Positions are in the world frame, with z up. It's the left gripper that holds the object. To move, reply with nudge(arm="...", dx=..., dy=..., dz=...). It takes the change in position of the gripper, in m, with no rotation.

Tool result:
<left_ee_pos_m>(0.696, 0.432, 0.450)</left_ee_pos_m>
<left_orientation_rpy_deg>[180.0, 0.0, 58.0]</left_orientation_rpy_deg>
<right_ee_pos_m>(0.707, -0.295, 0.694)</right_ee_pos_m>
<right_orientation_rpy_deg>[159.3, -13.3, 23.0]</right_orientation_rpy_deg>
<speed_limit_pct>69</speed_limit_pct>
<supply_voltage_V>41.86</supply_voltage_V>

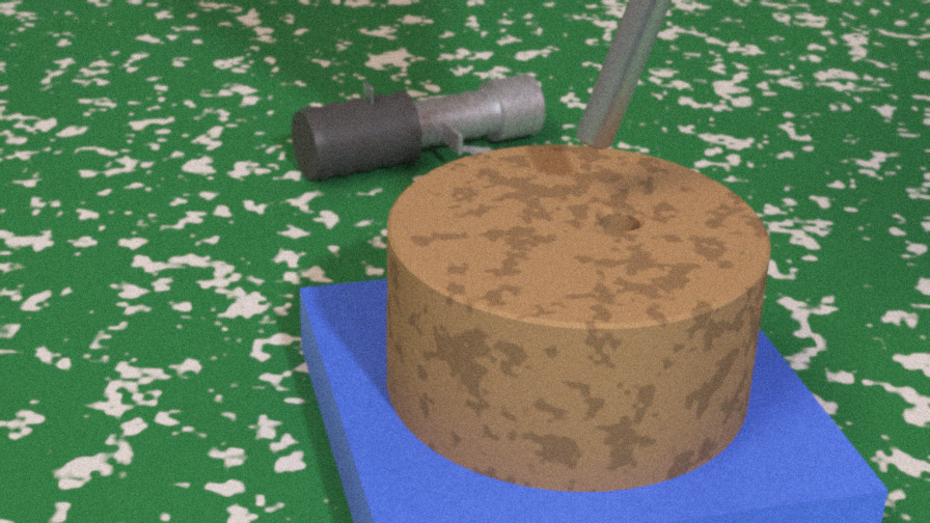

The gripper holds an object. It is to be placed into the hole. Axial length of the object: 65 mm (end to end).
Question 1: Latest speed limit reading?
69%
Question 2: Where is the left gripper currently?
(0.696, 0.432, 0.450)
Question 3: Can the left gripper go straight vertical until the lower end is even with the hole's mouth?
nudge(arm="left", dx=0.000, dy=0.000, dz=-0.009)
